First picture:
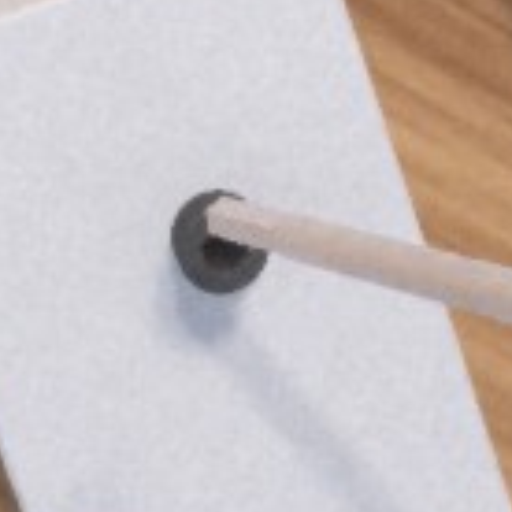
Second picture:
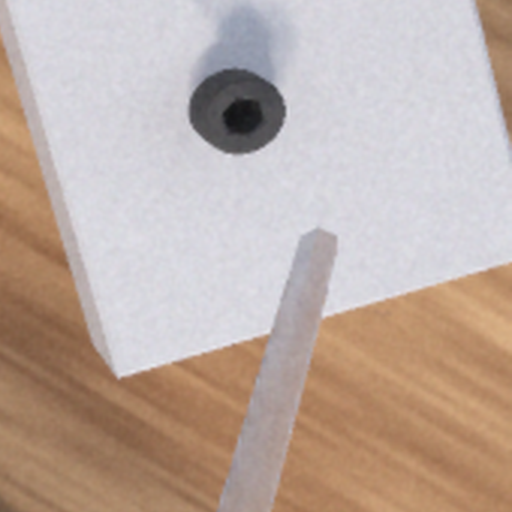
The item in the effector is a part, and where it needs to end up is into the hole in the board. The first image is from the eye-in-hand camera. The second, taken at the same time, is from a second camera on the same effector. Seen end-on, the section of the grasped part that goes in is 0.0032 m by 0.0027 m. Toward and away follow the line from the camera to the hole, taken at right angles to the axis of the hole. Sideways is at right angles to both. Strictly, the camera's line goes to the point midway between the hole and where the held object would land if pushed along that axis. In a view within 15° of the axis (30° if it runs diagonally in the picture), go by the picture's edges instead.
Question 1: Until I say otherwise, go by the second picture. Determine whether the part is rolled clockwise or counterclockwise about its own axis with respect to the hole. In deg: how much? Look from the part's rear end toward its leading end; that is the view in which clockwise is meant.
13° clockwise
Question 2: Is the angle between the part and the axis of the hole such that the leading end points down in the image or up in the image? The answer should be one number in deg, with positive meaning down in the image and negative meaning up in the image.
-9
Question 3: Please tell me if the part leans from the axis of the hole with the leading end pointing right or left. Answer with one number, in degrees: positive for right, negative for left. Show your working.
Leading end at (318, 244)
30 mm back along its center line: (278, 386)
If it were straight, that would be at (441, 343)
The difference has a component of 142.8 px left
At about 14.86 px/mm, that's 142.8 / 14.86 = 9.6 mm
Its rear end leans asin(9.6 / 30) = 19° that way, so its leading end points right
Answer: 19
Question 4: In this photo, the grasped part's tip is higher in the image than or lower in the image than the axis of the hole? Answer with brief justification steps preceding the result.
Leading end at (318, 244), hole at (243, 116)
Gap along the axis ≈ 16.2 mm
Pushed straight in, it lands at (266, 201)
Its miss has a component of 84.4 px down in the image
Scale that way ≈ 11.09 px/mm
Offset = 84.4 / 11.09 = 7.6 mm
Answer: Lower
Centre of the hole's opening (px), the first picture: (224, 251)
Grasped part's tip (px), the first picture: (223, 217)
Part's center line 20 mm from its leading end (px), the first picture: (367, 256)
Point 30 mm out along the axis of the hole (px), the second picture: (346, 189)
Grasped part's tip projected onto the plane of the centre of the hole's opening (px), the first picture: (191, 155)
